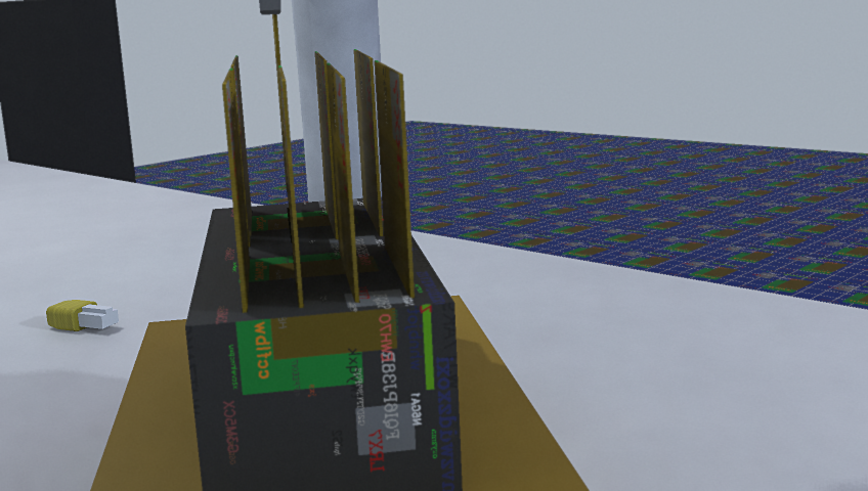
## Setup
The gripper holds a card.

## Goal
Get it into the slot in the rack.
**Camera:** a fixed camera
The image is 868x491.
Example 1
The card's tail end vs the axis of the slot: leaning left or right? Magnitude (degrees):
0°
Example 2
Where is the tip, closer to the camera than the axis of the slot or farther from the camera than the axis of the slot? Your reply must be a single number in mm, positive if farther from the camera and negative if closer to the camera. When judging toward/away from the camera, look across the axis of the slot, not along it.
0
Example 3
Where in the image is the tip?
[288, 196]
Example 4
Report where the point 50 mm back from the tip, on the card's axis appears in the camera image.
[275, 33]
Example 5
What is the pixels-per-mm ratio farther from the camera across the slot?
0.7
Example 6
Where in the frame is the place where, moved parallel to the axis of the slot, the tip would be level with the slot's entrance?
[290, 224]
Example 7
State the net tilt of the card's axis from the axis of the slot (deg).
0°
